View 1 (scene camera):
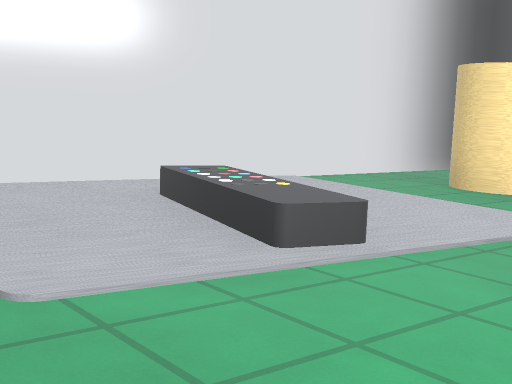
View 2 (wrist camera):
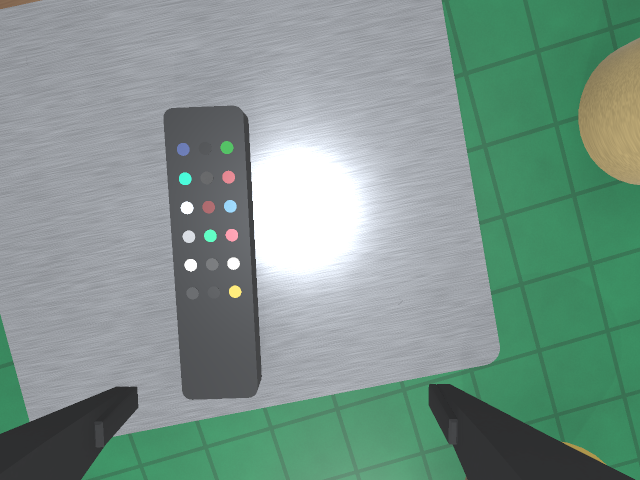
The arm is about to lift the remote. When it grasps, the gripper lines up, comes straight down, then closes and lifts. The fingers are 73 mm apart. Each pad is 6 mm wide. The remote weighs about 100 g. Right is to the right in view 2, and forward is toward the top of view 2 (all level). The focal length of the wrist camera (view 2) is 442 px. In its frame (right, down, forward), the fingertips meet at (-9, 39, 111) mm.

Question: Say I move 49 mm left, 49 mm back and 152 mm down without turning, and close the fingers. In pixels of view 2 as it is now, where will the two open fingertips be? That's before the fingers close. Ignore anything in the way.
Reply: (164, 362) and (284, 361)

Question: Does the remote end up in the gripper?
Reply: Yes.

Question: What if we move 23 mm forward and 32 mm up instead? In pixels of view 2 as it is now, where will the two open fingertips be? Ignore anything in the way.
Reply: (59, 350) and (478, 346)

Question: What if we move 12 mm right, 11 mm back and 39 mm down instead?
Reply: (221, 376) and (434, 374)

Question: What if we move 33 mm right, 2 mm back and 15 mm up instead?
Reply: (259, 437) and (595, 434)

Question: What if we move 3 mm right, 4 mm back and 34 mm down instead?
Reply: (190, 362) and (412, 360)
